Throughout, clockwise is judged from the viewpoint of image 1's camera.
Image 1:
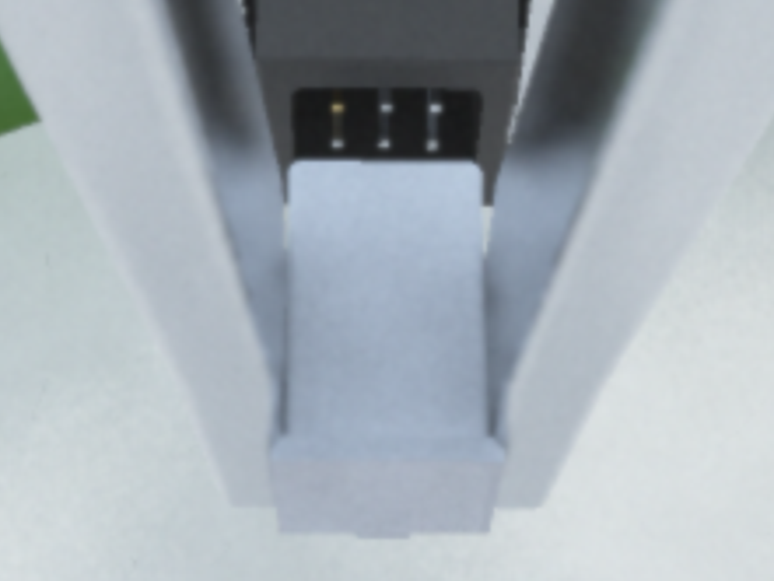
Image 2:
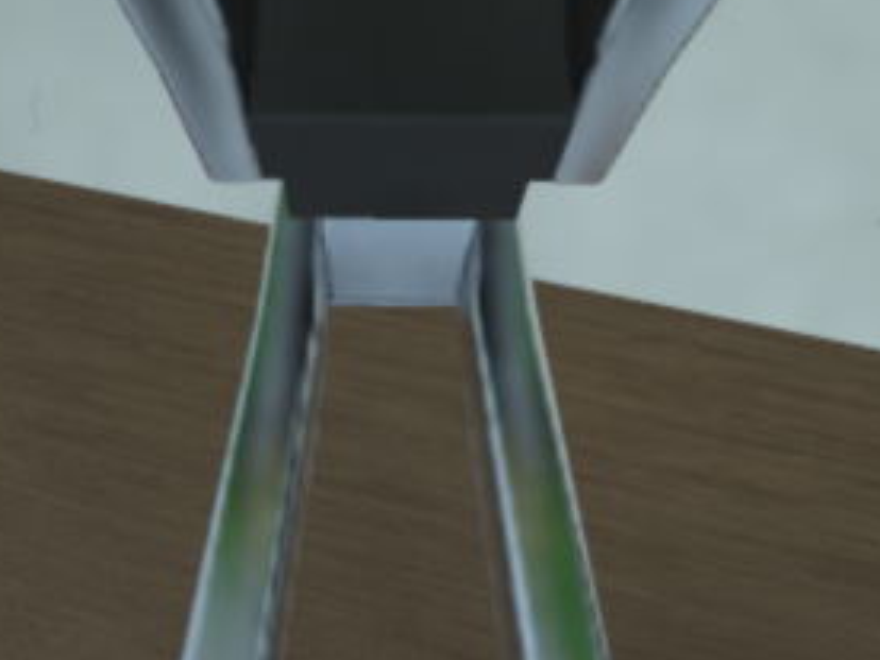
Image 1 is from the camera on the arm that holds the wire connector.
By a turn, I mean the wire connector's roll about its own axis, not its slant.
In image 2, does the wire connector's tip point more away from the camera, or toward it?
toward

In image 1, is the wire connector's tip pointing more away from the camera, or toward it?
away

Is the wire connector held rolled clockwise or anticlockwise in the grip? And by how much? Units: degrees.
0 deg
